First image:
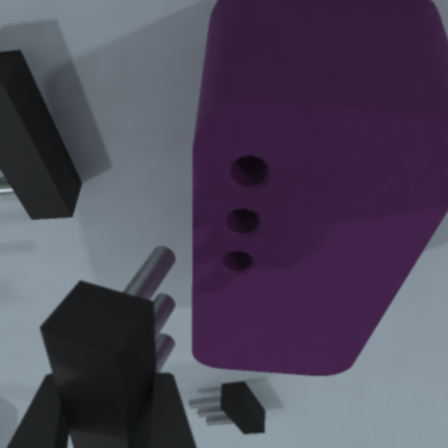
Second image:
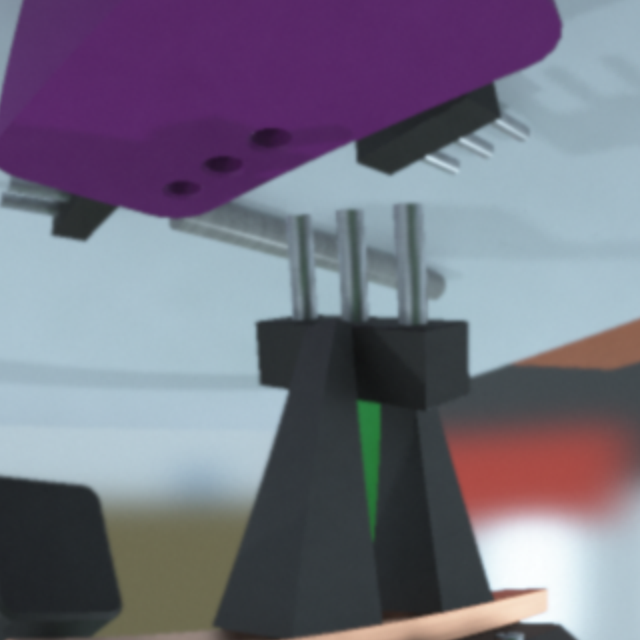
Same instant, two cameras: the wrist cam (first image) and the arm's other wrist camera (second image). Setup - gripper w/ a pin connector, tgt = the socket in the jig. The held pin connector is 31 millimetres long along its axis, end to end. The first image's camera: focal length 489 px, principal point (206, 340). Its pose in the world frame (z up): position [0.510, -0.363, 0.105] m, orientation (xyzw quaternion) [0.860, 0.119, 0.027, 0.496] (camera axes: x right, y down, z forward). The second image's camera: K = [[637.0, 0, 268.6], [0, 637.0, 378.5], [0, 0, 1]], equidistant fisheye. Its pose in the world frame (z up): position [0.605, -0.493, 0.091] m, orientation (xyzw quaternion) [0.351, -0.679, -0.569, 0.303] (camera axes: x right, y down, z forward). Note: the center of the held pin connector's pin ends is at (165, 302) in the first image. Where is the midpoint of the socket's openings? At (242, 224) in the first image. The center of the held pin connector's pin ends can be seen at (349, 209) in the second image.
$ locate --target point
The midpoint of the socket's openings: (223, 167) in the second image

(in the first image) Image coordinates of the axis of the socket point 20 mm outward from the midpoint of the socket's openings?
(238, 309)

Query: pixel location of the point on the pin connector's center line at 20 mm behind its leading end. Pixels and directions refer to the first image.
(122, 369)

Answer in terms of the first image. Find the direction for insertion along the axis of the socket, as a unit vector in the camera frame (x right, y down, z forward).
[0.07, -0.86, 0.51]

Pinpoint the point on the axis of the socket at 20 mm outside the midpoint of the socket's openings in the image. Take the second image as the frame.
(222, 274)

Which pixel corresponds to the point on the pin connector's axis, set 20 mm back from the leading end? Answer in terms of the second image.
(355, 326)

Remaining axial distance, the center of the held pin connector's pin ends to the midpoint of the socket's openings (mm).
9.0 mm

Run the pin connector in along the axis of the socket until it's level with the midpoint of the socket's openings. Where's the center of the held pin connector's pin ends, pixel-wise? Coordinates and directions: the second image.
(346, 163)

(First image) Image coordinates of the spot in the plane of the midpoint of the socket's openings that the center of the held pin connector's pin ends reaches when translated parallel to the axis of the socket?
(169, 268)

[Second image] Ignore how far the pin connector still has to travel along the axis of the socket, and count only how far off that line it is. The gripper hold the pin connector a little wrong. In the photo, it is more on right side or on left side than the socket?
Right side

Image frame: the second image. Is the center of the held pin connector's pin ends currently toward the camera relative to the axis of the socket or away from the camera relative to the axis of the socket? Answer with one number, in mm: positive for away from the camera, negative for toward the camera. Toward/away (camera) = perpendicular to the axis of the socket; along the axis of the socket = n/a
-0.4

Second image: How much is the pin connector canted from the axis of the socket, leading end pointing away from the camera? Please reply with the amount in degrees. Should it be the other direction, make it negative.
-21

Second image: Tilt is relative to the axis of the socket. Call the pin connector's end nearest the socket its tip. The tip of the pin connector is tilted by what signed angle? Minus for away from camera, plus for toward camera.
+21°

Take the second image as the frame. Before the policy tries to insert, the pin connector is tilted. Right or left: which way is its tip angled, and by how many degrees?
Left, 2 degrees

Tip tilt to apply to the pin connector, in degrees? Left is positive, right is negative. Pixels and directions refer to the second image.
-2°

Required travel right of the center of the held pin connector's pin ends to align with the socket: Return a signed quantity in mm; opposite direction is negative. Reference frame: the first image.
+14.0

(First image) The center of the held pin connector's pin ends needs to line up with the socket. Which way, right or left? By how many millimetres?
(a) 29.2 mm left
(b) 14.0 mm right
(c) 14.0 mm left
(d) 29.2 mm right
b
